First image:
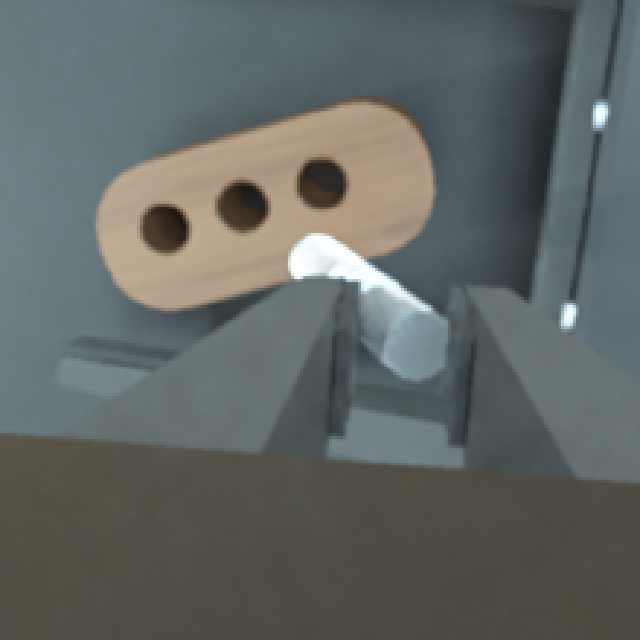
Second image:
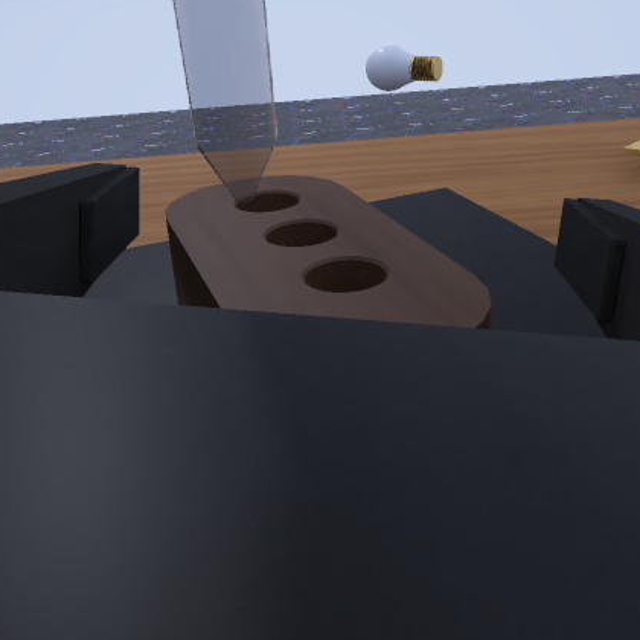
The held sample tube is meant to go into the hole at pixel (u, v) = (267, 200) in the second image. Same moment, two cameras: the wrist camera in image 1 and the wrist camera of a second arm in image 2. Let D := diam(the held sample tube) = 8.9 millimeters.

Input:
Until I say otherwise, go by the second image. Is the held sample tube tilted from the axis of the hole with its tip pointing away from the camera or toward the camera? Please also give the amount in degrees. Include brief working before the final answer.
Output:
If it were straight, the held sample tube would be seen about 72° from end-on
It's seen about 54° from end-on
Its back end leans 72 - 54 = 18° toward the camera, so its tip points away from the camera
So: Away, 18 deg

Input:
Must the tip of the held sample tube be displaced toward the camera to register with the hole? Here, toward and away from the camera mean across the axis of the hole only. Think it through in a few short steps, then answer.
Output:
The second image: tip at (244, 196), hole at (267, 200)
The first image: tip at (306, 252), hole at (165, 229)
Let g be the gap along the axis, d the offset away from the second image's camera, and s the offset to the right in the second image
s ≈ -3.0 mm
In the second image it looks 0.7 mm out along the axis: 0.95 g + 0.32 d = 0.7
In the first image it looks -17.5 mm out along the axis: 0.27 g + 0.8 d - 0.54 s = -17.5
Solving: g = 9.9 mm, d = -27.2 mm
So: No

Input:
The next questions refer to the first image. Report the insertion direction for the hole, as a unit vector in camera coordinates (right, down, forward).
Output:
[0.05, -0.25, 0.97]

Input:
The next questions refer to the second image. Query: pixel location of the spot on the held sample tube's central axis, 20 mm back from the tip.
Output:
(223, 35)

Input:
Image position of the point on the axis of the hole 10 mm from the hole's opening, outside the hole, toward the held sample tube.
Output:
(261, 136)

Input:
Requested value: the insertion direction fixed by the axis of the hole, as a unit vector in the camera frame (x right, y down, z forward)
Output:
[0.07, 0.94, 0.33]

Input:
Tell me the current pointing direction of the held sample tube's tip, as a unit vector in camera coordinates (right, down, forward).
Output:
[0.05, 0.79, 0.61]

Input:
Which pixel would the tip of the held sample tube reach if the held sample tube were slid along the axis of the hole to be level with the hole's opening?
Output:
(252, 274)

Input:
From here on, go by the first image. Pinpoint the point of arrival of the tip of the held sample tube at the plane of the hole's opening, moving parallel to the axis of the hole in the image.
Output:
(311, 243)

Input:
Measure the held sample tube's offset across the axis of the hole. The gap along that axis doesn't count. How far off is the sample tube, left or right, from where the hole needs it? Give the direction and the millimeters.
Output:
27.5 mm right

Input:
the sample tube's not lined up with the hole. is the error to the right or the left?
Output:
to the right
